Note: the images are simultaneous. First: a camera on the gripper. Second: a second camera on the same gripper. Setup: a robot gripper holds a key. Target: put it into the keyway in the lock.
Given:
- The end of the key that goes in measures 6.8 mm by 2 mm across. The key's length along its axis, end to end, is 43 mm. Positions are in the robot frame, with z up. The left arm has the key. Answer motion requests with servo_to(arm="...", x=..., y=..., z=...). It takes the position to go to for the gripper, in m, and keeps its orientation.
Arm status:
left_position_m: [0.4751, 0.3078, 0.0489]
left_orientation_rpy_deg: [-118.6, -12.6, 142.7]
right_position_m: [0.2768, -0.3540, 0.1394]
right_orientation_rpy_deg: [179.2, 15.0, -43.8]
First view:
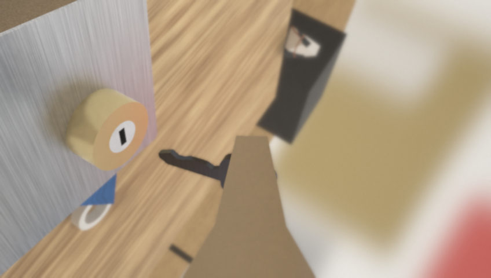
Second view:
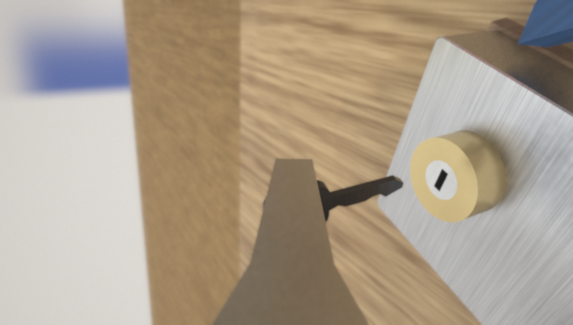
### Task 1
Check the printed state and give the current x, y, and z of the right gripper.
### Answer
[0.2768, -0.3540, 0.1394]

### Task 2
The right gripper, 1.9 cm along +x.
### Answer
servo_to(arm="right", x=0.2958, y=-0.3540, z=0.1394)
